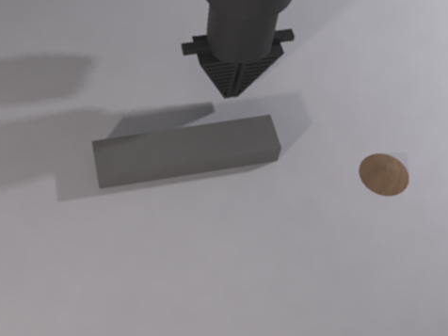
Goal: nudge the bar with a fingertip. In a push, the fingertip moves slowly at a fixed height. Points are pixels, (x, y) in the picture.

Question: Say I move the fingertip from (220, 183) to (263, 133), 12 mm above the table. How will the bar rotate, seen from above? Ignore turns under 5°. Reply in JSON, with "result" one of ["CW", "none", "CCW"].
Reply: {"result": "CCW"}
